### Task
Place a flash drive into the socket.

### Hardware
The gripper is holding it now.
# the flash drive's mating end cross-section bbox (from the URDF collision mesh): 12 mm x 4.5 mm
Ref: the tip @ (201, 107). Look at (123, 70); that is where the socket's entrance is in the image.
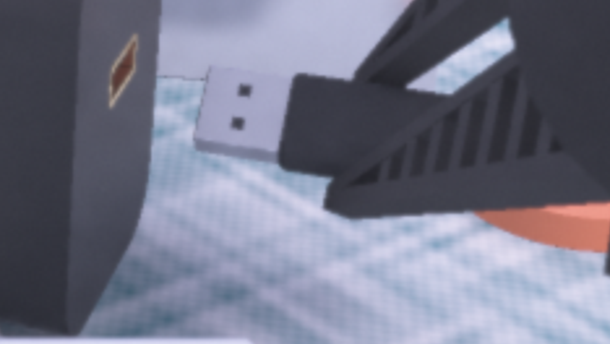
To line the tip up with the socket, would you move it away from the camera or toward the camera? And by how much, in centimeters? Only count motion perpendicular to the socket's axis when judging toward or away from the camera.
toward, 0.24 cm

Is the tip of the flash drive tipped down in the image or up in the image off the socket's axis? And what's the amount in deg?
down, 1.1°

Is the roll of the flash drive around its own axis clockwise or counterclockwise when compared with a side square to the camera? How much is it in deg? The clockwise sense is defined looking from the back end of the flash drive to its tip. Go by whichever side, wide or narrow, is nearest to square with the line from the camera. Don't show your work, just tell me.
clockwise, 25.4°

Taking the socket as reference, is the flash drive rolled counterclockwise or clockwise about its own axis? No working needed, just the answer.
counterclockwise

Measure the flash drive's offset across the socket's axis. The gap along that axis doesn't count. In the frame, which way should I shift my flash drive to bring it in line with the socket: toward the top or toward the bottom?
top

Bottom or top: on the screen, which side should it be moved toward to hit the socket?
top
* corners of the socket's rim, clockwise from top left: (135, 38), (133, 68), (110, 102), (112, 72)
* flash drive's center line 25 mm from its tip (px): (383, 135)

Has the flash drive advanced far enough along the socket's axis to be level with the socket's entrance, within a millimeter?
no
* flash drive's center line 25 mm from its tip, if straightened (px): (382, 138)
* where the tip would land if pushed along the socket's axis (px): (122, 94)
